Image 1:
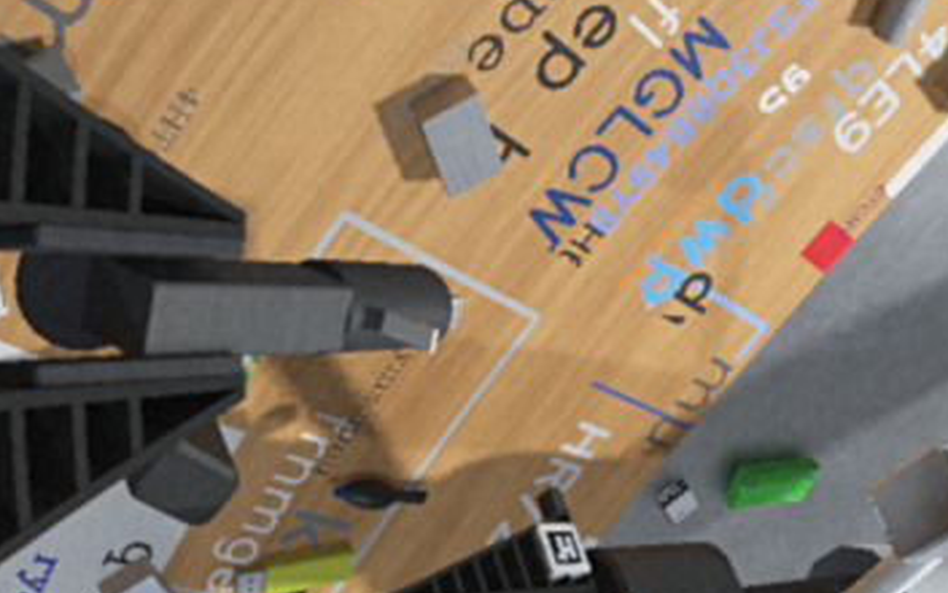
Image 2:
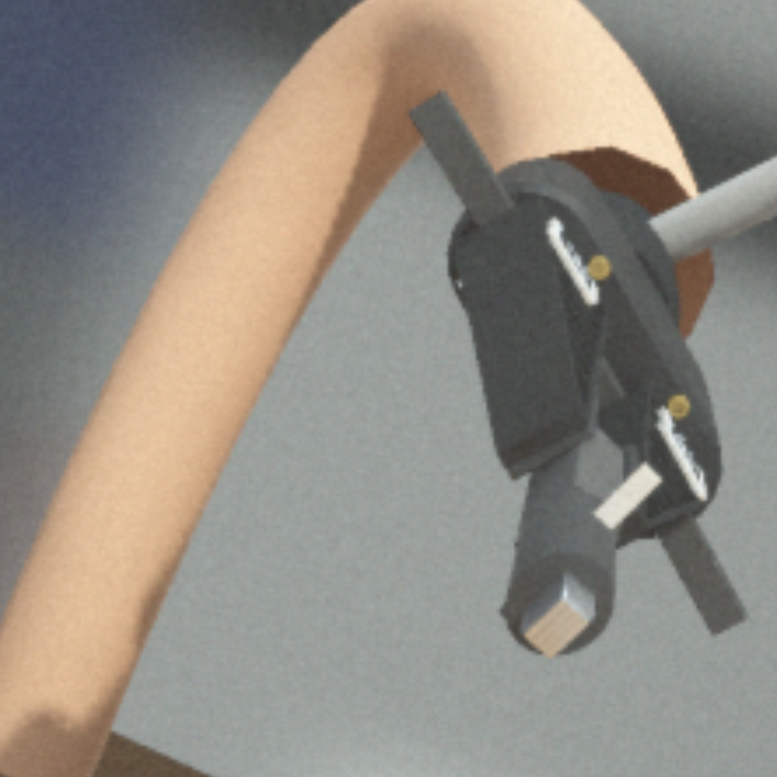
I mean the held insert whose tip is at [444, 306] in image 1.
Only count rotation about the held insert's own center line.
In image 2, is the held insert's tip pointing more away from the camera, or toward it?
Toward
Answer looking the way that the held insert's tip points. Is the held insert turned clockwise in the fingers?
Yes
